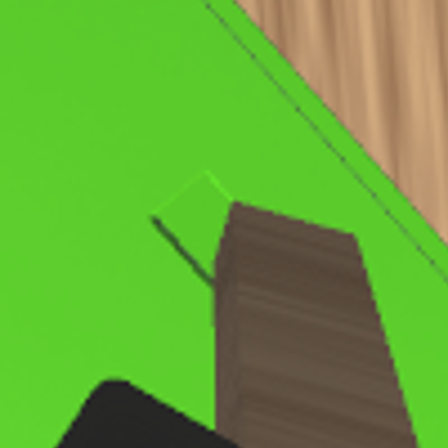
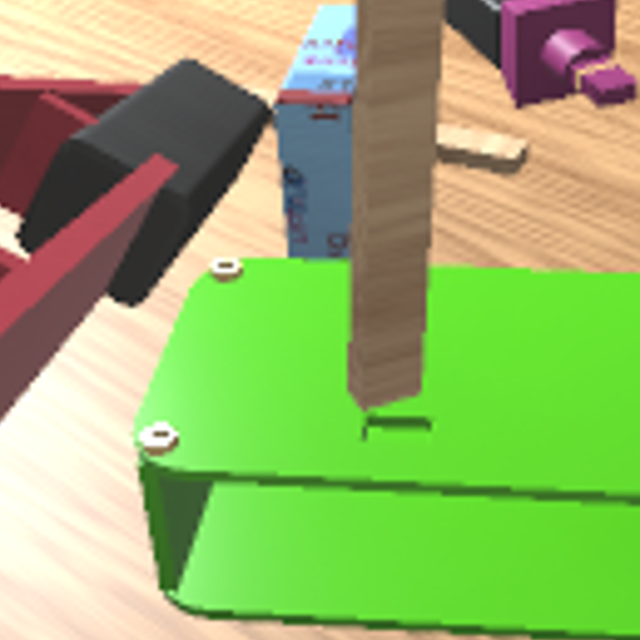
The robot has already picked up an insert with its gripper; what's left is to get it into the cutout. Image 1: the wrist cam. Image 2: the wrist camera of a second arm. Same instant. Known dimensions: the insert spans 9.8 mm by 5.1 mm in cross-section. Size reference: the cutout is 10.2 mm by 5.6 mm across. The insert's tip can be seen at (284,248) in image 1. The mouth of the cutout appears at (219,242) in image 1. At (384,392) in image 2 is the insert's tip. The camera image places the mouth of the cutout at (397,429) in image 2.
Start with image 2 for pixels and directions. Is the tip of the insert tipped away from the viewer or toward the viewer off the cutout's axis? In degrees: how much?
1 degree away
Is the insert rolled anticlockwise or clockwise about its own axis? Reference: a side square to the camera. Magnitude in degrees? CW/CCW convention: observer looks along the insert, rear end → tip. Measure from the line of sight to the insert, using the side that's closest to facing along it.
Hard to tell from this view: somewhere between 18 degrees anticlockwise and 46 degrees anticlockwise. A closer look or another angle would help.
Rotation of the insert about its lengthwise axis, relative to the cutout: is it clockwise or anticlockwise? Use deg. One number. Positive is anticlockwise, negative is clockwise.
33
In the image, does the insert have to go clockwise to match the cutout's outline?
Yes.
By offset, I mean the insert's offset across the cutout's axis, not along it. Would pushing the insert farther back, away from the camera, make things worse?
No
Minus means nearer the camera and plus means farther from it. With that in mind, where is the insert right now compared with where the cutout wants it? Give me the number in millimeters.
-4.6 mm
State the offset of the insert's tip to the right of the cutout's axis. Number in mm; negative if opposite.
-1.7
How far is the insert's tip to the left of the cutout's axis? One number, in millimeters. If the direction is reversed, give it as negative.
1.7
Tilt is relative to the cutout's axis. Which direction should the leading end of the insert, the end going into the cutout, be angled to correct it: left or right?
right
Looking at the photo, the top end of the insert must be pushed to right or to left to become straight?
left
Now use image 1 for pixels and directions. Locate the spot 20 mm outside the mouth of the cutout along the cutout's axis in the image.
(233,310)
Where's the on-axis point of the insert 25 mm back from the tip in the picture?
(295,324)
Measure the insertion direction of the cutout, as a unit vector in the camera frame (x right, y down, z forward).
[0.07, -0.30, 0.95]
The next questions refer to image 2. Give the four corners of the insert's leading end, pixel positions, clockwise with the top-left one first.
(347,391), (406,374), (421,394), (361,411)
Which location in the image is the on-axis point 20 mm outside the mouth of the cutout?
(393,326)
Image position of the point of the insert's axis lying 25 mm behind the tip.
(390,253)
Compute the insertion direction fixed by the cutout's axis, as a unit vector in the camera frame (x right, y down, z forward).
[0.00, 0.82, 0.58]
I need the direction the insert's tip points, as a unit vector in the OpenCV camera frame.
[-0.07, 0.81, 0.58]
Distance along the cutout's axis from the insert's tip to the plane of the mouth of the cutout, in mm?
11.2 mm
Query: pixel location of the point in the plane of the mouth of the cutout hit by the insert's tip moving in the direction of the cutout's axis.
(387,449)
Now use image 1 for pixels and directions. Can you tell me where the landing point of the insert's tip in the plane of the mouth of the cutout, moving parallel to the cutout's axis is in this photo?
(273,213)
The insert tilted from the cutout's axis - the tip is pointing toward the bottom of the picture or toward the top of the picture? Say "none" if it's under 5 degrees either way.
none
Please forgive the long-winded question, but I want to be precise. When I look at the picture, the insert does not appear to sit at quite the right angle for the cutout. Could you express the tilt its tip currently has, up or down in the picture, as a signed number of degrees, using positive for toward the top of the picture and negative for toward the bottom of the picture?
-3°
